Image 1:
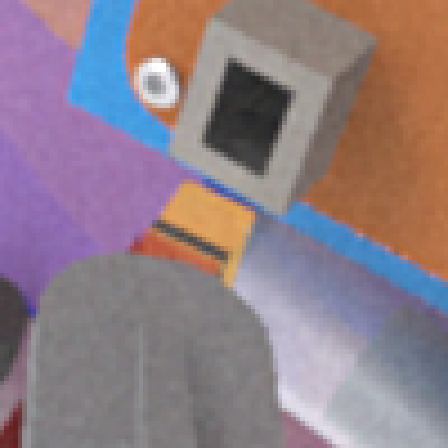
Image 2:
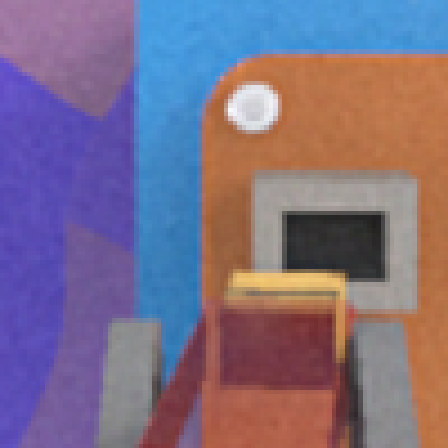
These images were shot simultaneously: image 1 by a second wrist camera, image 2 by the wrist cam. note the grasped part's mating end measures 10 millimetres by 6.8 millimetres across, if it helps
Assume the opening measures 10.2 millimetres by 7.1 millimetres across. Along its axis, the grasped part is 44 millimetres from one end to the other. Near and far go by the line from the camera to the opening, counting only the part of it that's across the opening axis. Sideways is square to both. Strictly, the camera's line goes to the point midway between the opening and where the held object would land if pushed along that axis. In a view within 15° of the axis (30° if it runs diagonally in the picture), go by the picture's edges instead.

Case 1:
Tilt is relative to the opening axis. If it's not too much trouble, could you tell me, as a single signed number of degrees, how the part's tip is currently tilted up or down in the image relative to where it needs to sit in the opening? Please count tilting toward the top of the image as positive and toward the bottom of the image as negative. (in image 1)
+9°
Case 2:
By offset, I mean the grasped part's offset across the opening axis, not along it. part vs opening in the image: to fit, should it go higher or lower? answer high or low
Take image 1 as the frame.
high
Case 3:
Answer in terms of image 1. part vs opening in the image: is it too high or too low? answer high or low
low
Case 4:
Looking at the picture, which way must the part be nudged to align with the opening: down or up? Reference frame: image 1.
Up
